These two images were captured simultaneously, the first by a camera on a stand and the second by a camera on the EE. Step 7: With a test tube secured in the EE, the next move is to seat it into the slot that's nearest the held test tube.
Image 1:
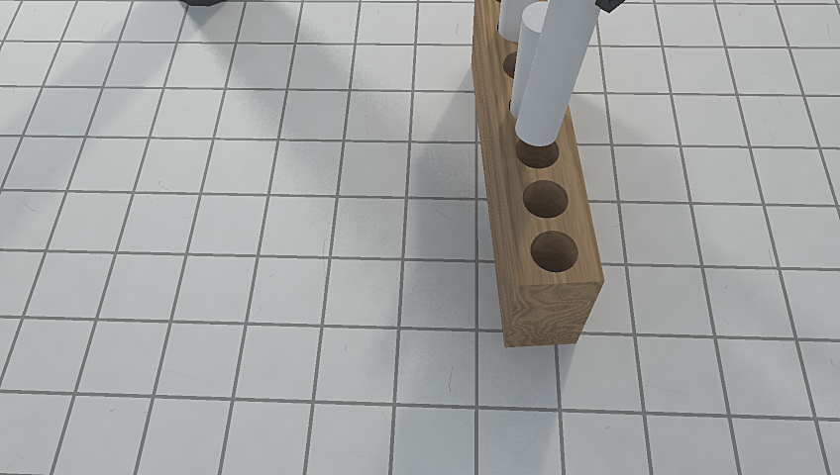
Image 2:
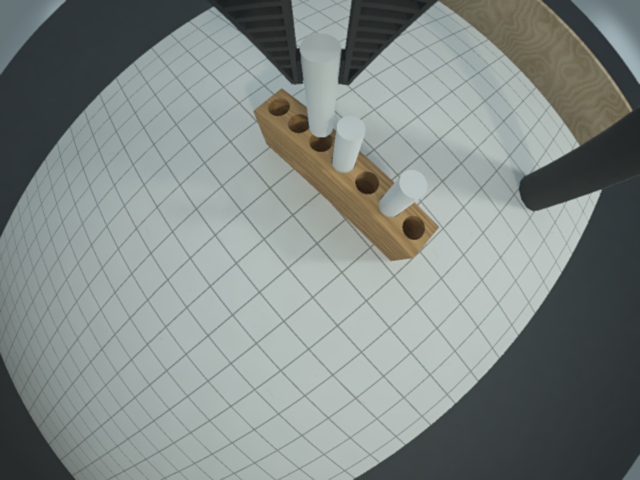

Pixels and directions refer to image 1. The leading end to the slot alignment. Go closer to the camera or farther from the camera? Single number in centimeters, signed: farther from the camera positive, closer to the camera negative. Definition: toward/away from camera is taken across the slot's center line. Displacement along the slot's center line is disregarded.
+0.39
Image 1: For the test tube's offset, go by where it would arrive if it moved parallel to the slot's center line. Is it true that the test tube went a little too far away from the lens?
No
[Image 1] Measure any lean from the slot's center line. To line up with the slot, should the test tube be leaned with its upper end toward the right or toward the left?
Its upper end should be leaned toward the left.
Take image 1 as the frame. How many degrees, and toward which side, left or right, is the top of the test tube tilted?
4.7 degrees, right
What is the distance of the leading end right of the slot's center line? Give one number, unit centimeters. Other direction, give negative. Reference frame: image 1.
-0.24
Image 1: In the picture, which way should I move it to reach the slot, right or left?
right
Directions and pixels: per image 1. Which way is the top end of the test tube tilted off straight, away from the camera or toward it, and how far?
Away from the camera, 6.9 degrees
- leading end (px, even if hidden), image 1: (535, 131)
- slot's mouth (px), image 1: (537, 150)
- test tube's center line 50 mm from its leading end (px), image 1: (561, 47)
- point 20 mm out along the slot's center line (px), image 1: (542, 125)
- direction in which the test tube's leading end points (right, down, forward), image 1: [-0.07, 0.58, 0.81]
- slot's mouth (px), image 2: (320, 141)
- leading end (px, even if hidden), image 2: (321, 126)
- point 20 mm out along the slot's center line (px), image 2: (321, 131)
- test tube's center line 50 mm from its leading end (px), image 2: (321, 100)
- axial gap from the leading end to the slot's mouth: 1.92 cm
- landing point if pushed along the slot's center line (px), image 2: (321, 137)
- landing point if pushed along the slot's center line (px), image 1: (531, 156)
